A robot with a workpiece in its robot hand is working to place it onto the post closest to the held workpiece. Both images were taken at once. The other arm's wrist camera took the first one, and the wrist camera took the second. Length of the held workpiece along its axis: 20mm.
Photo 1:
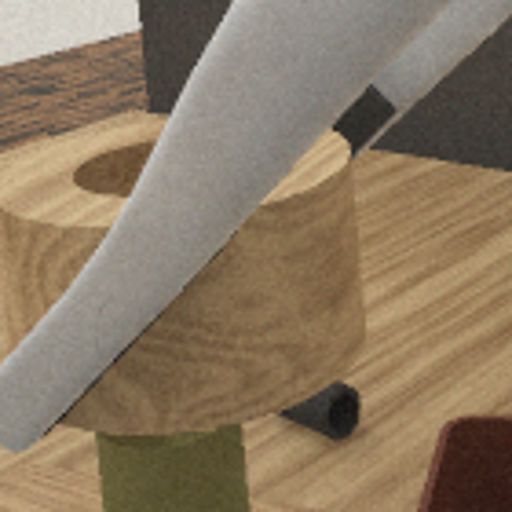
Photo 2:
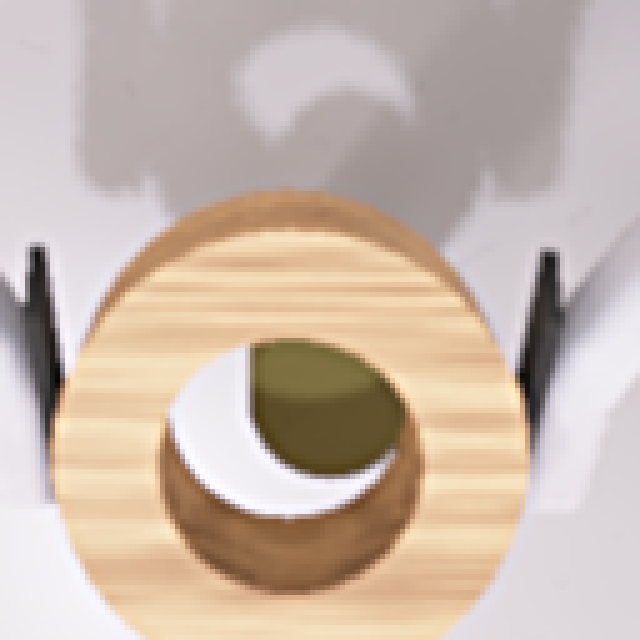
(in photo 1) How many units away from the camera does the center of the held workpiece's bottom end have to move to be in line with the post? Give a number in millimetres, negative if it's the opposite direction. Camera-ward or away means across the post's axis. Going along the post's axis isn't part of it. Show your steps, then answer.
Photo 1: leading end at (190, 346), post at (167, 410)
Photo 2: leading end at (288, 401), post at (330, 400)
Let g be the gap along the axis, d the offset away from photo 1's camera, and s the offset to the right in photo 1
s ≈ 3.2 mm
In photo 1 it looks 6.0 mm out along the axis: 0.9 g + 0.43 d - 0.01 s = 6.0
In photo 2 it looks -3.7 mm across the axis (right is positive): -0.9 d - 0.43 s = -3.7
Solving: g = 5.5 mm, d = 2.6 mm
Answer: -2.6
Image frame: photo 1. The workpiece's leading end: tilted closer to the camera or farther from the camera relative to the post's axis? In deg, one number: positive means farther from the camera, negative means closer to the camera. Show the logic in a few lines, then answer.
If it were straight, the workpiece would be seen about 67° from end-on
It's seen about 67° from end-on
Its rear end leans 67 - 67 = 0°
Answer: 0
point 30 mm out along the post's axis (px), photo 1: (139, 135)
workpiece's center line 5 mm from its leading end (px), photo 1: (186, 302)
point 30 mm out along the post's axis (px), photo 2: (341, 500)
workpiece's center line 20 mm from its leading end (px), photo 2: (291, 467)
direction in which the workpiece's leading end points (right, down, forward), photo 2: [0.00, -0.35, 0.94]
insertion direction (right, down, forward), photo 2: [0.00, -0.35, 0.94]
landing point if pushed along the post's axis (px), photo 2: (288, 386)
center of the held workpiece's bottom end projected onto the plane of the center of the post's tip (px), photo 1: (195, 394)
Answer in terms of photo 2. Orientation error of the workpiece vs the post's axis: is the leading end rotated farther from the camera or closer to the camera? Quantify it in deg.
0 degrees
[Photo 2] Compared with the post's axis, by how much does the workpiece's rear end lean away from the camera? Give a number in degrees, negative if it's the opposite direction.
0
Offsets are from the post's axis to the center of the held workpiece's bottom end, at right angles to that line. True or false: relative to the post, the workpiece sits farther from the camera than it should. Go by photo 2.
False
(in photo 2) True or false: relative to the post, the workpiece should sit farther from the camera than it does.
True
